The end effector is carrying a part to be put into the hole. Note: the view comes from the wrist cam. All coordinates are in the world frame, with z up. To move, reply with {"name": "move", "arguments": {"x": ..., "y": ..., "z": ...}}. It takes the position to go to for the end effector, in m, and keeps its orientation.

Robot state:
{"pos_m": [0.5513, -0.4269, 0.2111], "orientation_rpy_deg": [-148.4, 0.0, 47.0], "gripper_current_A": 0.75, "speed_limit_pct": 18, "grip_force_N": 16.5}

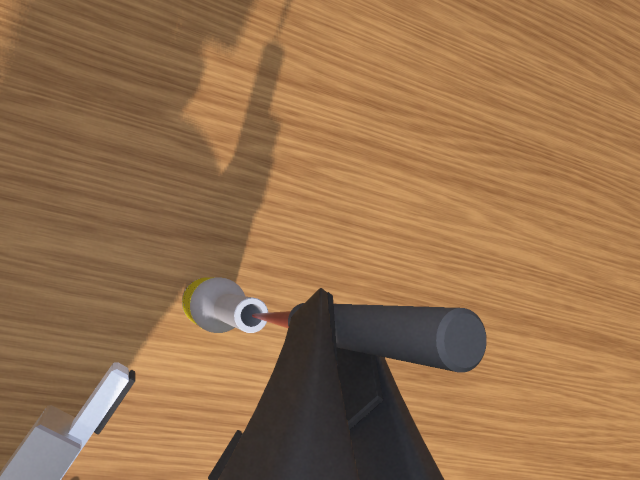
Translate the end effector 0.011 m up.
{"name": "move", "arguments": {"x": 0.5513, "y": -0.4269, "z": 0.2221}}
